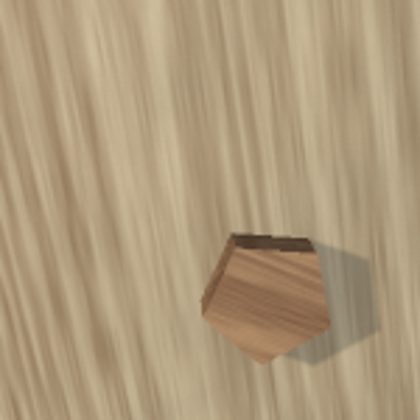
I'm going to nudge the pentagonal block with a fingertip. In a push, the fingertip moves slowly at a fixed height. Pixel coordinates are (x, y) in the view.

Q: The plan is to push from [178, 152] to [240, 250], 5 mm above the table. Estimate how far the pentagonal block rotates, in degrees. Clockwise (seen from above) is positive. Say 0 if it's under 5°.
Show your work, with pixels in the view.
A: In the view, it goes mostly down.
The center of mass is at [266, 294]. Projected to the push's height, it's at [265, 290].
The push's line passes through the center of mass.
Pushing down, through the center of mass, slides it with almost no turn.
Answer: 0
